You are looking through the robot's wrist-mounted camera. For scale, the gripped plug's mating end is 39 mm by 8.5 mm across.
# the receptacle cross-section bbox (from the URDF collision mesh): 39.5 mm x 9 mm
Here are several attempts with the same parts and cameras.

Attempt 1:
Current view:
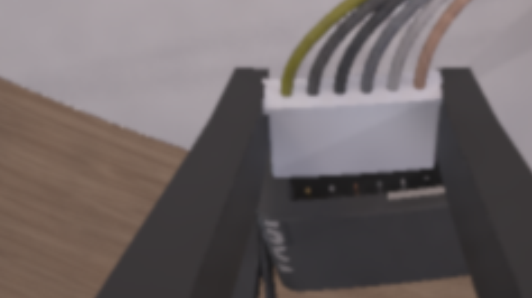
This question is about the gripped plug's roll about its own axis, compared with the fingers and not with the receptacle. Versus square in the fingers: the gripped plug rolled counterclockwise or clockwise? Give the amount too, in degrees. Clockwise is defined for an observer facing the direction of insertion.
4° counterclockwise

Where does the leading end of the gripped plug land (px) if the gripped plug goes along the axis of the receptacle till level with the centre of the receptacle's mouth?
(356,179)

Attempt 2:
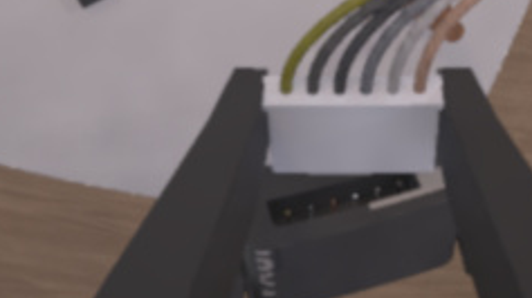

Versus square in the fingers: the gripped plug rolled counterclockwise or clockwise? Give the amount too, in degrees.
0°

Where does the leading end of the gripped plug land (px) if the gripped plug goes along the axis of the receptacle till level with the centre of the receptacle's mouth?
(353,190)

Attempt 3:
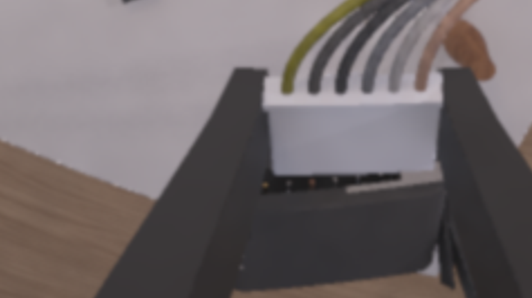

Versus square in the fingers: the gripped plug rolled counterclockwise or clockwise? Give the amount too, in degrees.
2° counterclockwise

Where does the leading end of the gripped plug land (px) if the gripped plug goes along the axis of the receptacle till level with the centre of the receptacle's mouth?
(351,187)

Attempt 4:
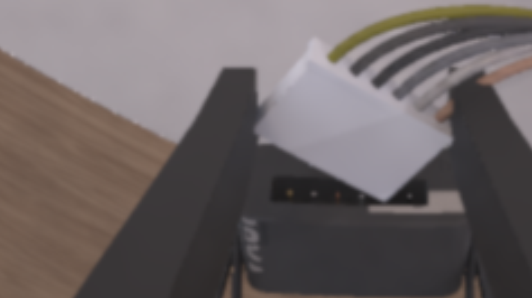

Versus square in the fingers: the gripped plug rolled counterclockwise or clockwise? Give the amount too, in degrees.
5° clockwise

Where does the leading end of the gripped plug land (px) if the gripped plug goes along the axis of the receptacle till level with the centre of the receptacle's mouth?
(321,187)

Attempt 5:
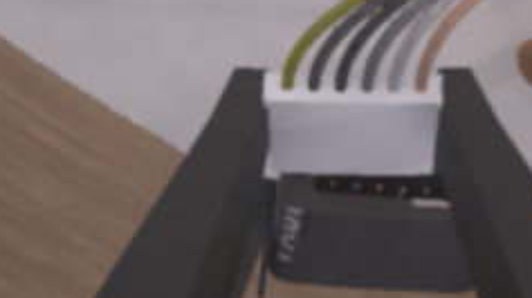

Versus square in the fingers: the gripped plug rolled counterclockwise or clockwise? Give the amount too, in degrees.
1° clockwise

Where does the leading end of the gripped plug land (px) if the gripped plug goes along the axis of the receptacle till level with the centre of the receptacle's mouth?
(346,181)
